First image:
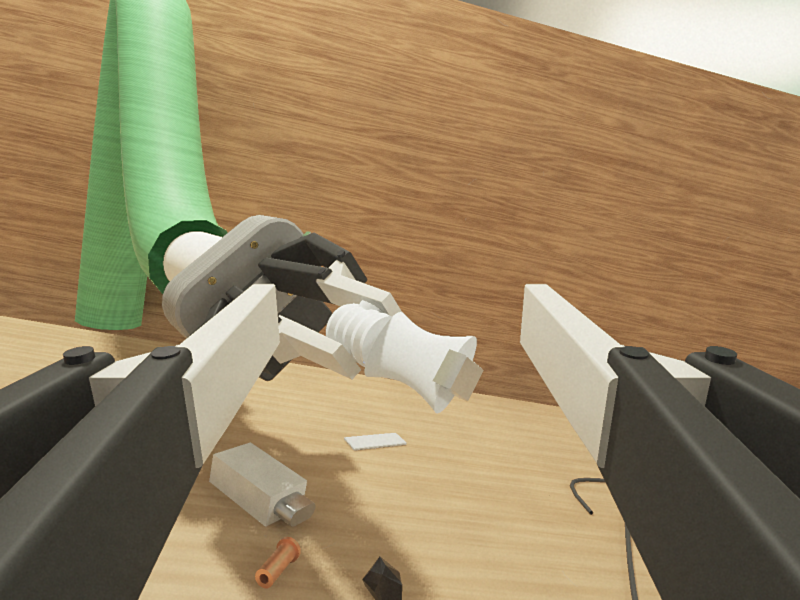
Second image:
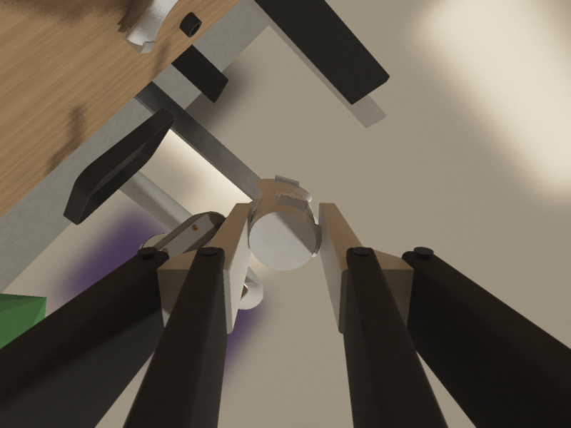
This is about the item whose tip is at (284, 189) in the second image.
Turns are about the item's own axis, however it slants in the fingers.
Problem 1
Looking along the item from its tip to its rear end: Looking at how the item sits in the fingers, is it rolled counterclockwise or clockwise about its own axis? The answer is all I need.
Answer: counterclockwise
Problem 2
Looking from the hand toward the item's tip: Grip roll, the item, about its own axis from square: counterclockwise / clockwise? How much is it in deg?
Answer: clockwise, 17°
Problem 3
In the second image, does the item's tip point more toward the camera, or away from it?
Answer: away
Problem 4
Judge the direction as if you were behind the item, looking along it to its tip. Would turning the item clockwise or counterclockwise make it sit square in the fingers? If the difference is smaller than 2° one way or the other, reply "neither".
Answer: counterclockwise
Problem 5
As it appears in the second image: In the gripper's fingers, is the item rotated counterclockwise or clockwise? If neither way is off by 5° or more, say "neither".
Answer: clockwise
